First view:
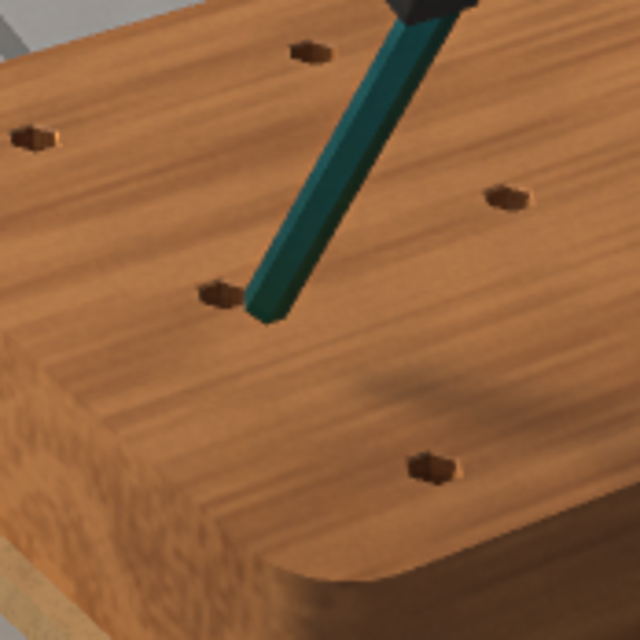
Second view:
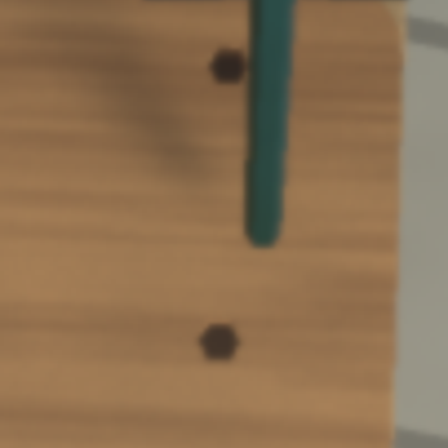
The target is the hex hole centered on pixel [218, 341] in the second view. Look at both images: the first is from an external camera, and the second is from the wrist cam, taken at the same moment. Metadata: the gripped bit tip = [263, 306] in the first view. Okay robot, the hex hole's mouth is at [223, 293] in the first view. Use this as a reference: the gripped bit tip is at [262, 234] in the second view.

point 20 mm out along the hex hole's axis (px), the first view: [234, 76]
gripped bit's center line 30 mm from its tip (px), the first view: [398, 70]
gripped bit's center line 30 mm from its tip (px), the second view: [270, 58]
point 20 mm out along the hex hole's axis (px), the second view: [226, 335]
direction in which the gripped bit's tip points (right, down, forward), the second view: [0.00, 0.47, 0.88]
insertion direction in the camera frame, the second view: [-0.03, 0.04, 1.00]
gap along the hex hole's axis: 5.9 mm
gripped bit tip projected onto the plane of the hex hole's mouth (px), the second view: [259, 238]
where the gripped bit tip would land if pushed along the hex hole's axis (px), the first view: [260, 370]

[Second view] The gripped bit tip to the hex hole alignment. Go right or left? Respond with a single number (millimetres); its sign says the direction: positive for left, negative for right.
4.1

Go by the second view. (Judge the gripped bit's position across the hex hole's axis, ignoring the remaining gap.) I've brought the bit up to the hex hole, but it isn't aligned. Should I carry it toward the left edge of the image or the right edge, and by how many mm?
The left edge, 4.1 mm

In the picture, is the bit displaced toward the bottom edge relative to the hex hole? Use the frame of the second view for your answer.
No

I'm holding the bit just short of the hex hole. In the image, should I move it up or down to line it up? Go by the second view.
down

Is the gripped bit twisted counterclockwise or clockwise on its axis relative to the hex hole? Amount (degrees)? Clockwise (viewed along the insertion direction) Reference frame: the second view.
counterclockwise, 1°

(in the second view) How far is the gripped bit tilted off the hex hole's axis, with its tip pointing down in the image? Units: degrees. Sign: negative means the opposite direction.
25

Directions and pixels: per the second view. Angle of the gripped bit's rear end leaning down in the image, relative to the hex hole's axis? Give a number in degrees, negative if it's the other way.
-25

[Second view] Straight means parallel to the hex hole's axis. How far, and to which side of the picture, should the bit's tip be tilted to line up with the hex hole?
2° to the left
